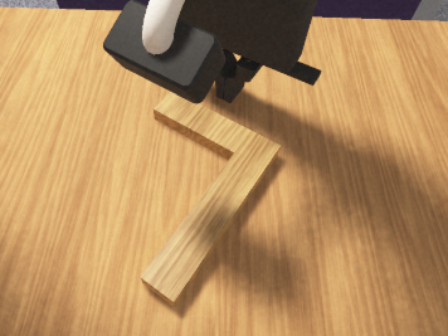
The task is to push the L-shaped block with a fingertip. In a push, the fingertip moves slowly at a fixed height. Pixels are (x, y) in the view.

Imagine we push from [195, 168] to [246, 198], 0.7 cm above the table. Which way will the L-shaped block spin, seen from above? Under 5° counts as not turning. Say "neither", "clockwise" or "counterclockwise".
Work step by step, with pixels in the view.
In the view, it goes mostly right.
The center of mass is at [210, 175].
The push's line passes through the center of mass.
Pushing right, through the center of mass, slides it with almost no turn.
Answer: neither
